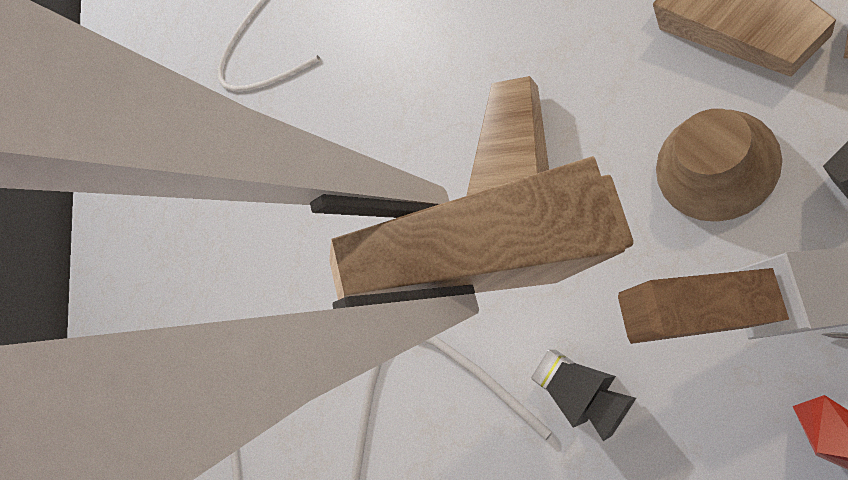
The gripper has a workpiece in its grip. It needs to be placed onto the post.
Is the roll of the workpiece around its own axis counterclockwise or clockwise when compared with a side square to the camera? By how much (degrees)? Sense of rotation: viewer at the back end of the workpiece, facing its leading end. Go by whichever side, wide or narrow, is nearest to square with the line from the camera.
11° counterclockwise
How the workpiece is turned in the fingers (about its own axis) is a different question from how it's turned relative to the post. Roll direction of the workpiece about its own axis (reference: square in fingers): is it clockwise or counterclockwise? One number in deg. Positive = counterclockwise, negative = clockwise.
0
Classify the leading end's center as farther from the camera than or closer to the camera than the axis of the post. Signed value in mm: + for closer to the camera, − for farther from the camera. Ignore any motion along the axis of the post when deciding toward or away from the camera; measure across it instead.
4.9
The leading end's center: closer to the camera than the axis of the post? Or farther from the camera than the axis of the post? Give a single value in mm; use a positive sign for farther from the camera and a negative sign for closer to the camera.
-4.9
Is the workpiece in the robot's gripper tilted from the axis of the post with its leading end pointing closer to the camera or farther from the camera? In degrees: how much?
2° closer
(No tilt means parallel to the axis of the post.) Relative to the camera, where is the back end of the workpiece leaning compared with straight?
Away from the camera
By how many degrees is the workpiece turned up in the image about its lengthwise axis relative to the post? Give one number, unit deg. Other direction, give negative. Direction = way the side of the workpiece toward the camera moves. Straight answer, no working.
-2
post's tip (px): [634, 313]
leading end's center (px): [603, 219]
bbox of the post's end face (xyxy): [618, 289, 651, 336]
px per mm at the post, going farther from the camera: 2.3
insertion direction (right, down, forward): [0.96, -0.07, 0.28]
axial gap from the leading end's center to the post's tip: 9.7 mm
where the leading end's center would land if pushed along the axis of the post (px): [634, 217]
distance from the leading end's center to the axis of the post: 26.8 mm
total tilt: 8°
